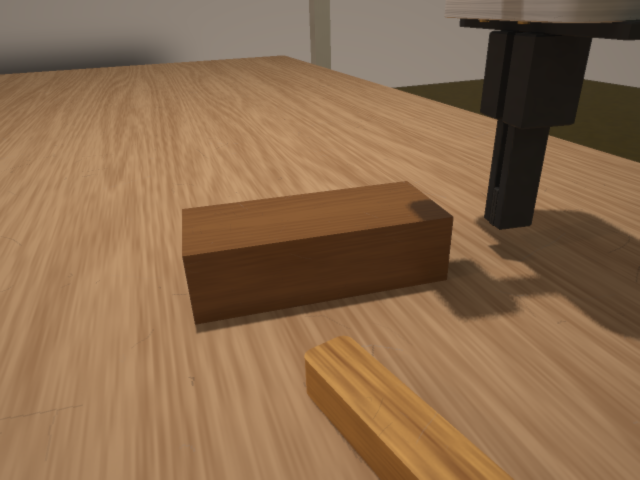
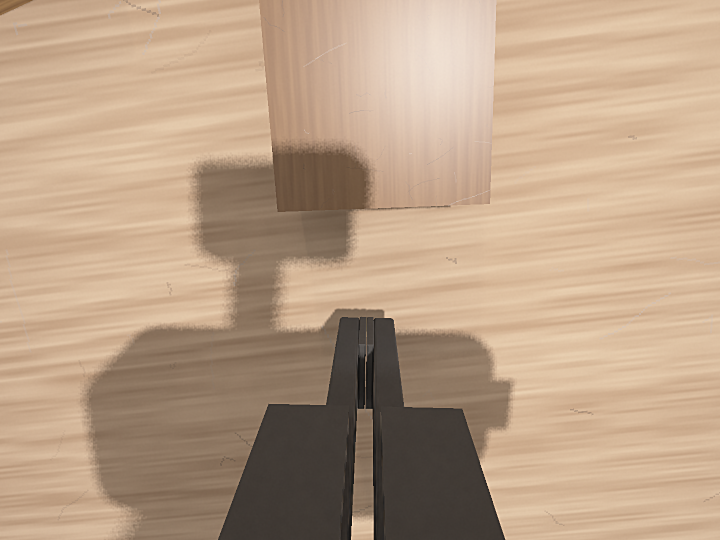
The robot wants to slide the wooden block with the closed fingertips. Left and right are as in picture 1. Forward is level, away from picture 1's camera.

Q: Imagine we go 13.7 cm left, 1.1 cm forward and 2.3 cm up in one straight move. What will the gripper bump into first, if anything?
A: The wooden block
